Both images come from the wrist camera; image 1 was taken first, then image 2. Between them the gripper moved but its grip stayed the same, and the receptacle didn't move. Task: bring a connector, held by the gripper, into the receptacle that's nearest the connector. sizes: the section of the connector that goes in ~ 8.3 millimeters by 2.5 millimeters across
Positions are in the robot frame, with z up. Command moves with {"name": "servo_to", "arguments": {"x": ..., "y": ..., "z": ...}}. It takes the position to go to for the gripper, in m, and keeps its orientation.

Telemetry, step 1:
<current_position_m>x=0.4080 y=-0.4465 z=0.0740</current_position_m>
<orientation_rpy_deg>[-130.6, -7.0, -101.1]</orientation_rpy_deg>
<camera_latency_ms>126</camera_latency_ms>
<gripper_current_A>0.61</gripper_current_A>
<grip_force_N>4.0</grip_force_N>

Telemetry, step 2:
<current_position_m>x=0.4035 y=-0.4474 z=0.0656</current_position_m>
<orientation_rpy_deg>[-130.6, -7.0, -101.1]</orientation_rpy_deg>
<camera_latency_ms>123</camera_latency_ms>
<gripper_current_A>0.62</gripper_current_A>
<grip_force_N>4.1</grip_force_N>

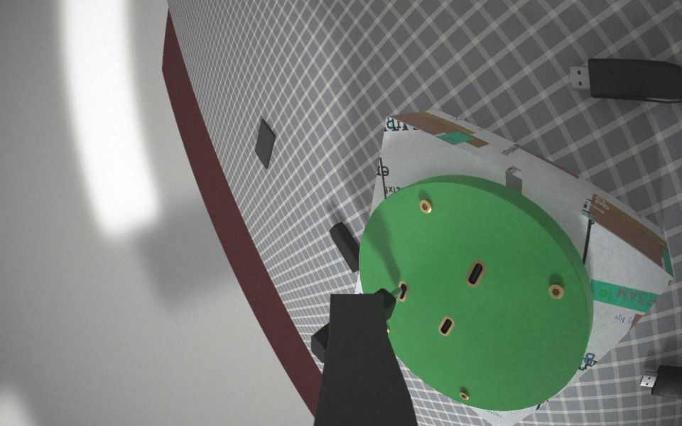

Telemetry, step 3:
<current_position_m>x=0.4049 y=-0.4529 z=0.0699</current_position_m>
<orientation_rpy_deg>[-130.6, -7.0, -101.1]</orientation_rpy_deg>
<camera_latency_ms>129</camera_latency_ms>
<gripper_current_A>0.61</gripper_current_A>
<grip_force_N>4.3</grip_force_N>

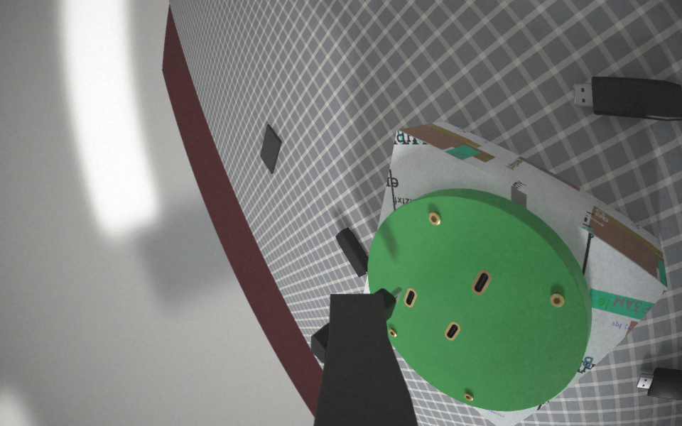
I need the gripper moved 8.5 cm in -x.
{"name": "servo_to", "arguments": {"x": 0.3199, "y": -0.4529, "z": 0.0699}}
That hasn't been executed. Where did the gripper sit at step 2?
x=0.4035 y=-0.4474 z=0.0656
